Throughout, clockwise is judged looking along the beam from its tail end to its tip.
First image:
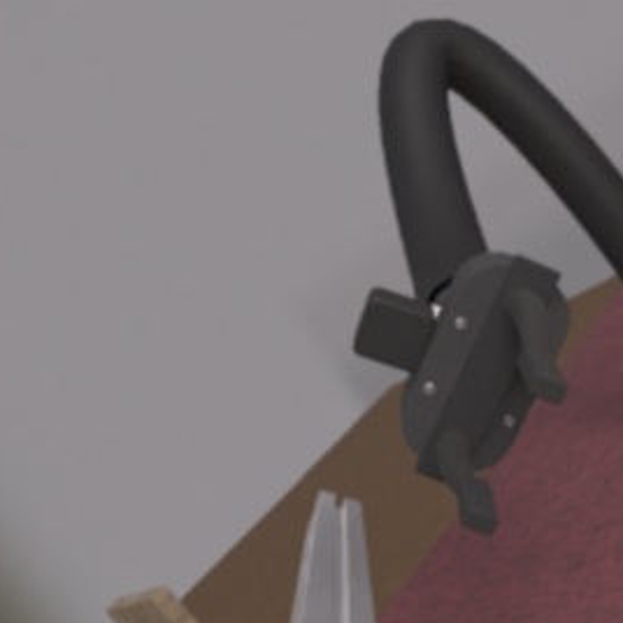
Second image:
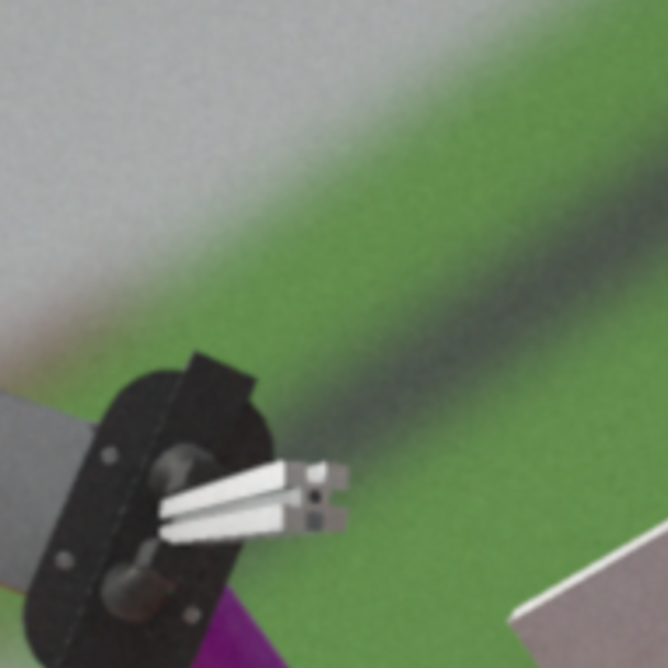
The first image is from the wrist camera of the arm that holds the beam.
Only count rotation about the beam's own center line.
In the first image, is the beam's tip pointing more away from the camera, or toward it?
away

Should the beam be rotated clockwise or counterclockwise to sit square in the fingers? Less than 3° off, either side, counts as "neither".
counterclockwise
